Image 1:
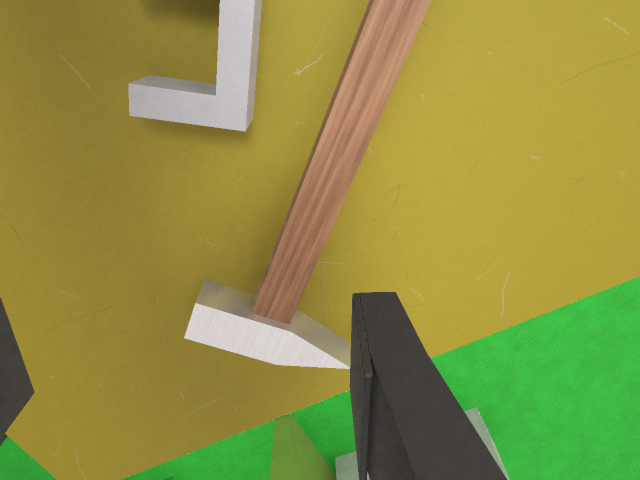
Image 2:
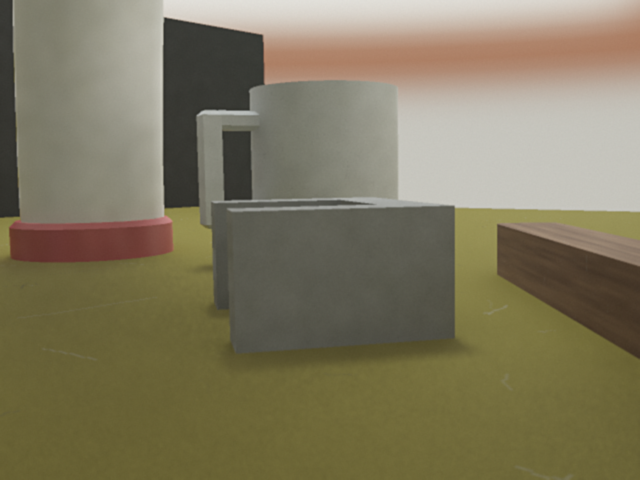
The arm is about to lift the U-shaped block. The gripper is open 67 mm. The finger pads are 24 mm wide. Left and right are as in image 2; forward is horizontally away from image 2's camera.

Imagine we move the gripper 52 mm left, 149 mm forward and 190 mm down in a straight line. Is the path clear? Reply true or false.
false
